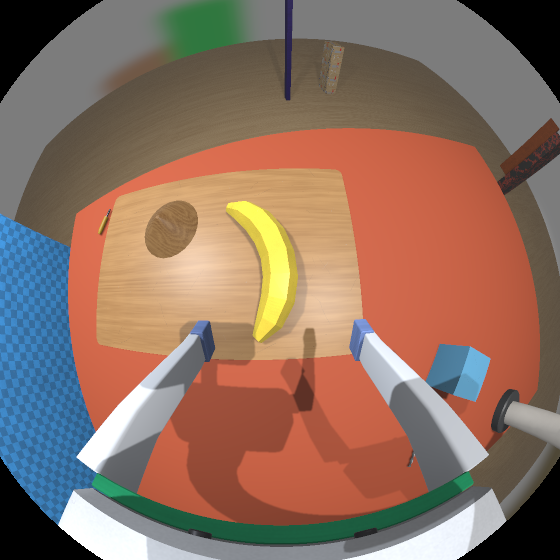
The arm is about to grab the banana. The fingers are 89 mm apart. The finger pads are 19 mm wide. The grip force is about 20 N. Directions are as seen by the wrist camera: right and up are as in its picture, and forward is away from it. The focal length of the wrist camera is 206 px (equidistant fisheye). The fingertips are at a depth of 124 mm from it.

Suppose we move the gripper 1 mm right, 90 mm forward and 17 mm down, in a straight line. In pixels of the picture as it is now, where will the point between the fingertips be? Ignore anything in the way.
(282, 329)

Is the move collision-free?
No.
